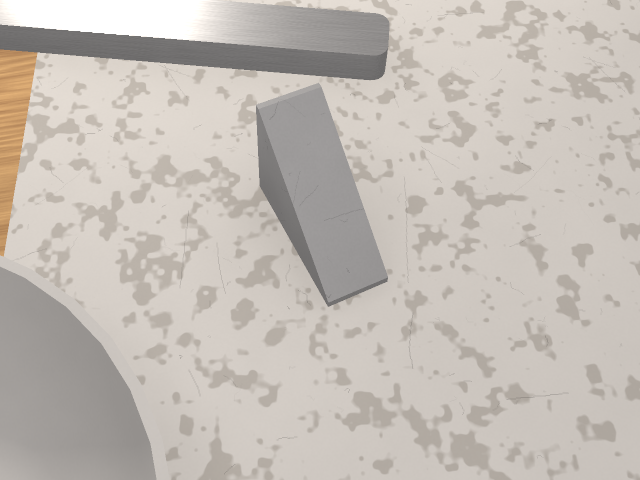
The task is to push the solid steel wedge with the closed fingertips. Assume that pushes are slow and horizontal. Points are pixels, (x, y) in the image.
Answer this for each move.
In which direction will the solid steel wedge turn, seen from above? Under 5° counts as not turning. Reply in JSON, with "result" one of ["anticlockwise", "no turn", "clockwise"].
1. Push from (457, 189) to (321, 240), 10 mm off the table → {"result": "clockwise"}
